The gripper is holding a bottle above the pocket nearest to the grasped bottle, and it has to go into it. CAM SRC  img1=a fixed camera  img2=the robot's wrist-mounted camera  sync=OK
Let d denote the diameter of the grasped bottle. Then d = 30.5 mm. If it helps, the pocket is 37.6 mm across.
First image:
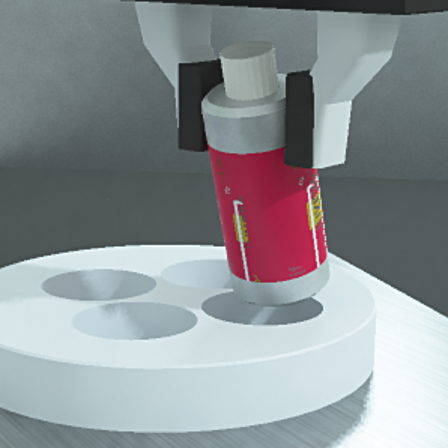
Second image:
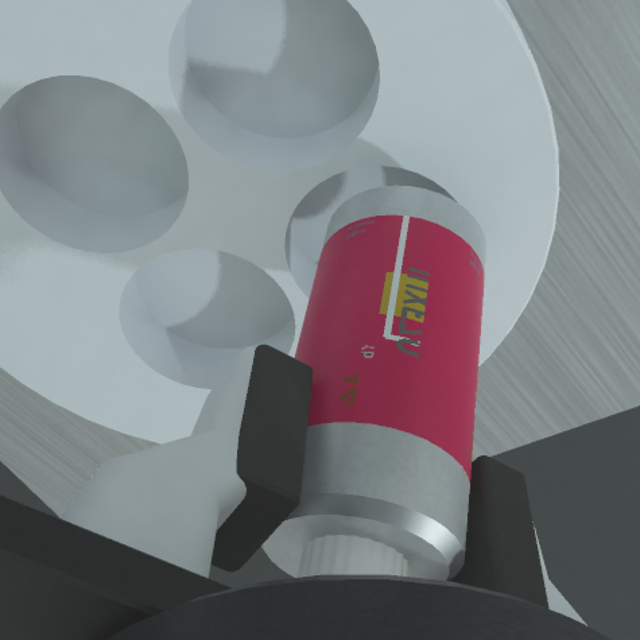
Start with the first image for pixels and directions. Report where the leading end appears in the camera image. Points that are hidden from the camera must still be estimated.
x=281, y=285

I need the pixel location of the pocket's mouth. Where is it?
x=262, y=306

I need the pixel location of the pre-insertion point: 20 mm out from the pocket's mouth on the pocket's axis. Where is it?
x=263, y=243

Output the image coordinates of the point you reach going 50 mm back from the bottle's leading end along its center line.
x=259, y=136

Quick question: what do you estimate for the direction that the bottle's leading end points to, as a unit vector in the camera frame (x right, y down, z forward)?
[0.16, 0.86, 0.49]

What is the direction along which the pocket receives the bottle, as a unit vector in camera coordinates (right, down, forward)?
[0.00, 0.96, 0.29]

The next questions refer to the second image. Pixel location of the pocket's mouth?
x=378, y=250

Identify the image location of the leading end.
x=406, y=238

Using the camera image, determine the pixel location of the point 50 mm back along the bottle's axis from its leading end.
x=369, y=470

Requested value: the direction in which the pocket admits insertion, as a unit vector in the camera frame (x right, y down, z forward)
[0.02, -0.55, 0.83]

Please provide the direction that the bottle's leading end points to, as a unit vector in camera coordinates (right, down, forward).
[0.15, -0.73, 0.67]

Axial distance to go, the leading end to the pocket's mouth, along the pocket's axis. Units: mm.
5 mm

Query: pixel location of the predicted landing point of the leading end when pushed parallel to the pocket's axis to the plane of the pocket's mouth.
x=406, y=224

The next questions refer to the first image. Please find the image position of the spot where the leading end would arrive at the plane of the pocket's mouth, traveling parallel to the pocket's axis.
x=281, y=301

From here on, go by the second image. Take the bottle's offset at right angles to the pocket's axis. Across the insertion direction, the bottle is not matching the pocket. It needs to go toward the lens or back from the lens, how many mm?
Back from the lens, 6 mm.

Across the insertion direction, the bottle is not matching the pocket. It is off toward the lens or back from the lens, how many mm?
Toward the lens, 6 mm.

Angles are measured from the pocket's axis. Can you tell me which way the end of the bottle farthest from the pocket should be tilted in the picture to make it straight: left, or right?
Right

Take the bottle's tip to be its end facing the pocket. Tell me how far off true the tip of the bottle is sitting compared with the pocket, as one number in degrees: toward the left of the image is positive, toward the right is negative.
-7.9°

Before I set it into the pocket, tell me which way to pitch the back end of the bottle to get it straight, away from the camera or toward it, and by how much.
Toward the camera by 13.7°

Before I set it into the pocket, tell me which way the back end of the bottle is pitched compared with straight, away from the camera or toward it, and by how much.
Away from the camera by 13.7°

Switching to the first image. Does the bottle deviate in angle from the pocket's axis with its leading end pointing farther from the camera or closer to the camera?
farther

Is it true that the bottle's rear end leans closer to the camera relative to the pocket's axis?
yes

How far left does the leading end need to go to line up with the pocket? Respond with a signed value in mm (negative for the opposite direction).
6

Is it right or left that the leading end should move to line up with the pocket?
left
